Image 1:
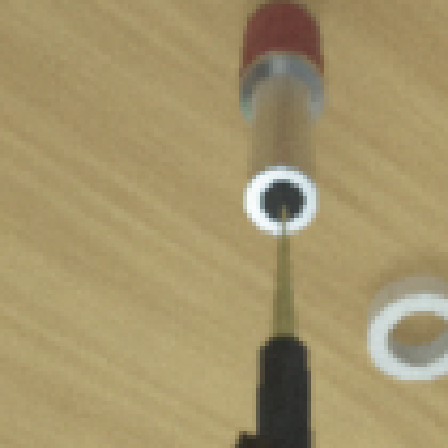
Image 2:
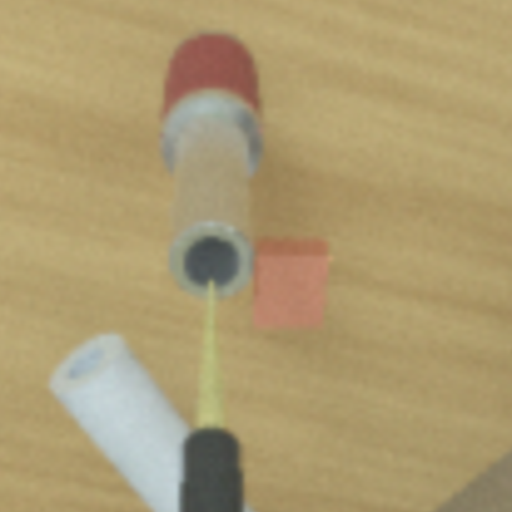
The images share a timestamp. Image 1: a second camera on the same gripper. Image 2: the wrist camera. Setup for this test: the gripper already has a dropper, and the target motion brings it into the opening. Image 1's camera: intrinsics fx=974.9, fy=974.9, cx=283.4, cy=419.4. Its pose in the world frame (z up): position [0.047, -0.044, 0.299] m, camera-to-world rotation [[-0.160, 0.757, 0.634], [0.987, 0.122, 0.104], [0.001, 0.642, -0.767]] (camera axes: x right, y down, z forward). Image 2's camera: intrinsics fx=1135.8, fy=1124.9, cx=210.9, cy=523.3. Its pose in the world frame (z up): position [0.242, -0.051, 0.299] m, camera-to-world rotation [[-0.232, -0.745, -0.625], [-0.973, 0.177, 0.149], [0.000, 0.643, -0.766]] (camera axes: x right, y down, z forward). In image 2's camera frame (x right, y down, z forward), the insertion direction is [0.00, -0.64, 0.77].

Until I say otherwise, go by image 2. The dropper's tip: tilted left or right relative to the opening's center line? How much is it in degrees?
0.0°

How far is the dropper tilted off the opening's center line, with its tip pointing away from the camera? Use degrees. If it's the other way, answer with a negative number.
0.0

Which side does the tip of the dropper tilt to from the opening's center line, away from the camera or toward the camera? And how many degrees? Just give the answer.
0.0°
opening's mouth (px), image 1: (281, 201)
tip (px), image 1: (284, 209)
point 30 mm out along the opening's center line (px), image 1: (281, 273)
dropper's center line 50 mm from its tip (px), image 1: (284, 346)
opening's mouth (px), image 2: (211, 263)
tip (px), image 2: (211, 281)
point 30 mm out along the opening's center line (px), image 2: (211, 346)
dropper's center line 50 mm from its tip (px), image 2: (211, 439)
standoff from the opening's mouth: 5.4 mm
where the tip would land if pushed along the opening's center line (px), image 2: (211, 268)
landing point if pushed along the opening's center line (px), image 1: (284, 197)
